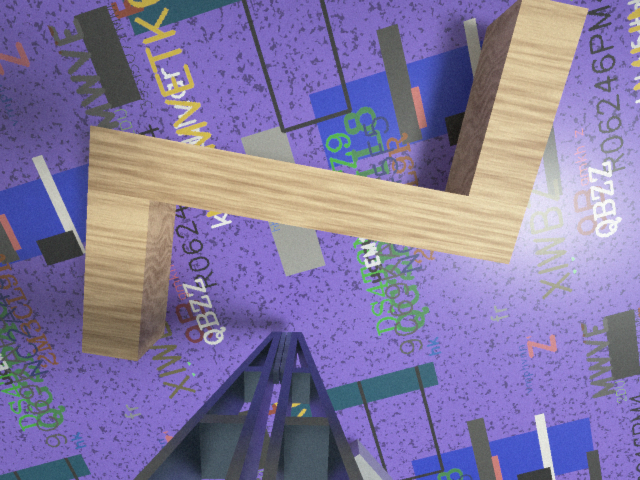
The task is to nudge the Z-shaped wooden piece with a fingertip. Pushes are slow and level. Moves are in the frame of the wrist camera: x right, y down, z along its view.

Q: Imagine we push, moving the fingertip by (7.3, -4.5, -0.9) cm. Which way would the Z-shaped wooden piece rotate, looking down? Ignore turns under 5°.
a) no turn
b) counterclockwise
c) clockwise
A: b

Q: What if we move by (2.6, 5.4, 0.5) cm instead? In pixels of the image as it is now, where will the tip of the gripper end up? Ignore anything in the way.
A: (355, 472)

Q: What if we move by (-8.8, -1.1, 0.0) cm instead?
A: (51, 308)
